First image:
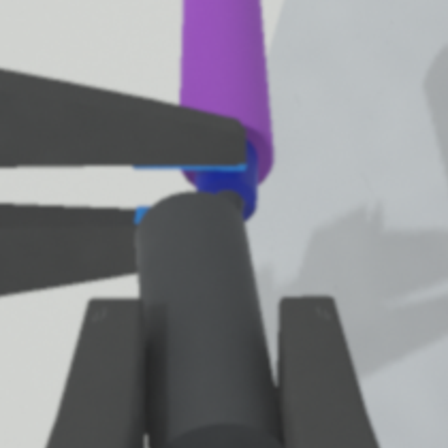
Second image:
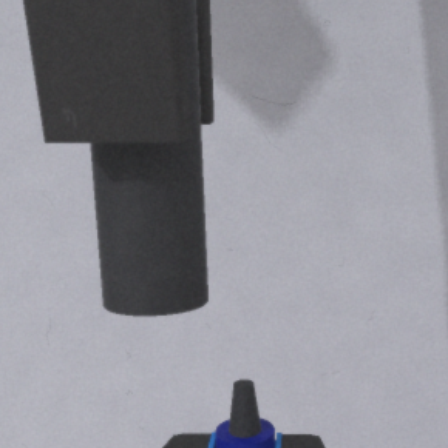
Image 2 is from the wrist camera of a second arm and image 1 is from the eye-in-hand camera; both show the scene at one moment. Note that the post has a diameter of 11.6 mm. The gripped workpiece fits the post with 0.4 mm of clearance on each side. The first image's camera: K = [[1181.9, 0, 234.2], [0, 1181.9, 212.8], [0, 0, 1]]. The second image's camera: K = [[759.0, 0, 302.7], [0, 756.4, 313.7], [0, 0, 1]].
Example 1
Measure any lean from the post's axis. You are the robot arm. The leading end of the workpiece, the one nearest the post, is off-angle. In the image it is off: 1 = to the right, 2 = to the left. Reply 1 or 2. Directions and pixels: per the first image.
2
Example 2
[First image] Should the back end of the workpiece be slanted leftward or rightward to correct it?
It should be slanted leftward.
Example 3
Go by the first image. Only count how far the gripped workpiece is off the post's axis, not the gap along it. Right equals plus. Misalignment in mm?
-5.8 mm
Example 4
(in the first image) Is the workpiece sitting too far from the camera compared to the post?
No
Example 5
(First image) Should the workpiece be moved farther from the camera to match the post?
Yes
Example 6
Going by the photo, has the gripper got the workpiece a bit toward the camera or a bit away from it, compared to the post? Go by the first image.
A bit toward the camera, 12.8 mm.
